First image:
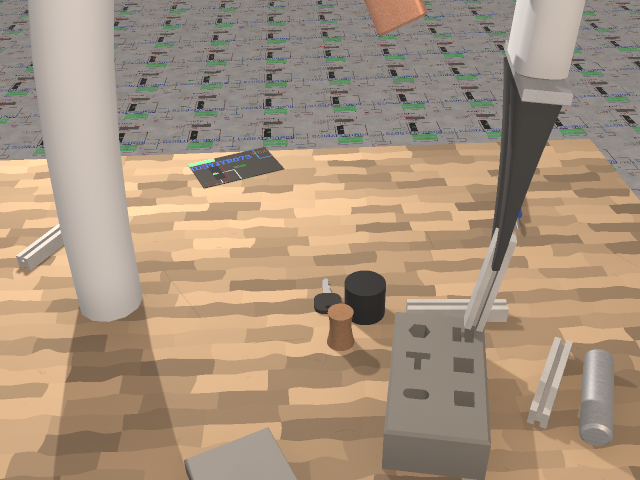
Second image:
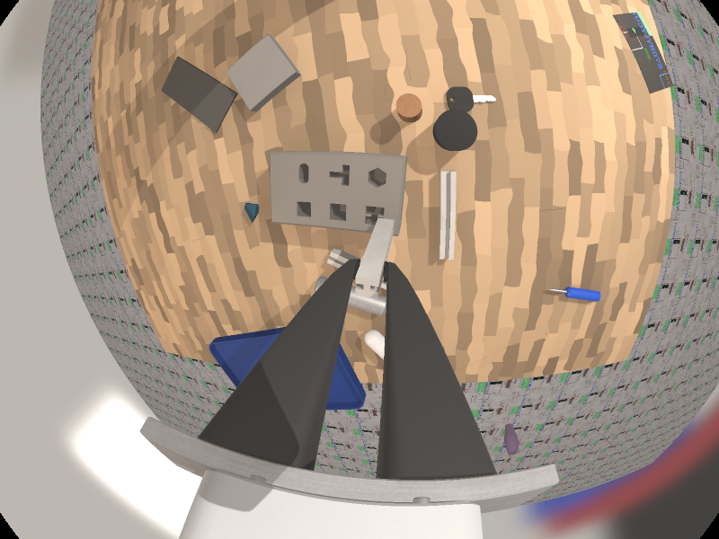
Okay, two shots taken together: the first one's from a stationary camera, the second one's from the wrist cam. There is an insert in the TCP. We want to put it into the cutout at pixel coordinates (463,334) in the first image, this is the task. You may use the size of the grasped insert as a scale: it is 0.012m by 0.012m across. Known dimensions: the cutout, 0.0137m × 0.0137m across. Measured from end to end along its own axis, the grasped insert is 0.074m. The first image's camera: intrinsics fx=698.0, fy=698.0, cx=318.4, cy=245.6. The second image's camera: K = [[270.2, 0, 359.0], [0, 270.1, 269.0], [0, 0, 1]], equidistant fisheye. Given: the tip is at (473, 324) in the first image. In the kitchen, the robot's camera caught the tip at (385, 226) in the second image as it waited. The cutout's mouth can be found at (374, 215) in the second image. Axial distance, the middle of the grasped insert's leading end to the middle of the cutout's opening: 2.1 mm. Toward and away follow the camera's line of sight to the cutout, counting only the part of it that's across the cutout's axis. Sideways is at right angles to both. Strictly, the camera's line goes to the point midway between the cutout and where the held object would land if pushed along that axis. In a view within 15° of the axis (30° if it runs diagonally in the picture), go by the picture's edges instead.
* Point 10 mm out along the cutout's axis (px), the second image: (372, 219)
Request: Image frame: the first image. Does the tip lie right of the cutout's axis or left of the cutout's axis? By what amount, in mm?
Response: Right, 5 mm
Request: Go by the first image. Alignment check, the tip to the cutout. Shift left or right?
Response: Left
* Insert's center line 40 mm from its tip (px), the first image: (490, 277)
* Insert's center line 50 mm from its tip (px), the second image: (374, 262)
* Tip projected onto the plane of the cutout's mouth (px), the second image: (386, 225)
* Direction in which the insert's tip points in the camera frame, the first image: [-0.14, 0.79, 0.59]
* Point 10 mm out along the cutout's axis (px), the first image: (464, 323)
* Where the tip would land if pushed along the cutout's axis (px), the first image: (472, 326)
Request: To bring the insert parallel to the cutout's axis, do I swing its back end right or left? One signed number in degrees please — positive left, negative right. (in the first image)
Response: 9
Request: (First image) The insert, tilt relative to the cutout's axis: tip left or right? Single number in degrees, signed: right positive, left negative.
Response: -9
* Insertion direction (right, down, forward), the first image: [0.02, 0.82, 0.58]
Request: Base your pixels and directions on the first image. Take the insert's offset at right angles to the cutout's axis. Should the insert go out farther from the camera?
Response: No
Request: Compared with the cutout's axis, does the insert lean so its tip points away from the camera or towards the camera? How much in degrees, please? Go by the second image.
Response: Towards, 9°
